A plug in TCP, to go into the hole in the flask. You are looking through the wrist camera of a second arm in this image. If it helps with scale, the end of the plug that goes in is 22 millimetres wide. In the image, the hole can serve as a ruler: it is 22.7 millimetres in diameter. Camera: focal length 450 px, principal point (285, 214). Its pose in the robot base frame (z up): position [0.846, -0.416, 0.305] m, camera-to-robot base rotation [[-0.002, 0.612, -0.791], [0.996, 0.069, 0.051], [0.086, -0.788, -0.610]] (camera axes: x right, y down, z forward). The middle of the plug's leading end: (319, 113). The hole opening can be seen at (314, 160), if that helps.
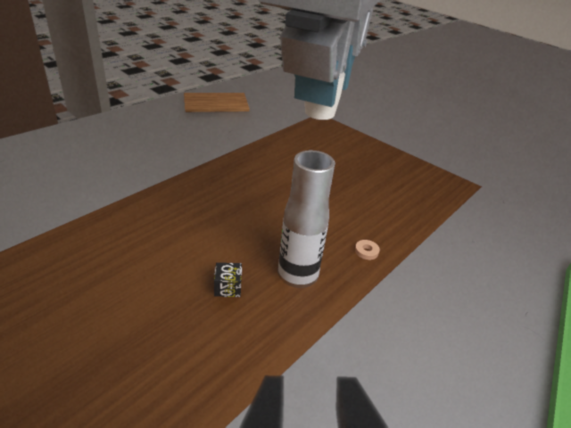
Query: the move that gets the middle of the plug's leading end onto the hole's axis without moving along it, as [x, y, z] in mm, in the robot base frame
[0.2, 1.1, 0.0]

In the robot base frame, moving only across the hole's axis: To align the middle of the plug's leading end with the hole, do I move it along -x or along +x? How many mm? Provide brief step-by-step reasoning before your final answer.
Move right ≈ 1.1 mm, along [0.12, 0.99, 0.00]
Move to the far side ≈ -0.1 mm, along [-0.99, 0.12, 0.00]
x: 1.1 × 0.12 + -0.1 × -0.99 = 0.2 mm
Answer: +x, 0.2 mm

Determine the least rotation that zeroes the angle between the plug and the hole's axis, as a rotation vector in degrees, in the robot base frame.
[0, 0, 0]
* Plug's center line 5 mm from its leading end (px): (320, 105)
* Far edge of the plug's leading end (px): (320, 107)
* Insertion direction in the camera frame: [-0.09, 0.79, 0.61]
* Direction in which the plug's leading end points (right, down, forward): [-0.08, 0.79, 0.61]
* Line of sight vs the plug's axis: 66°

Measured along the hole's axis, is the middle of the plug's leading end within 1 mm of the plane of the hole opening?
No
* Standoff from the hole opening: 34.0 mm
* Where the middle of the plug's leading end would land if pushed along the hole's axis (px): (313, 160)
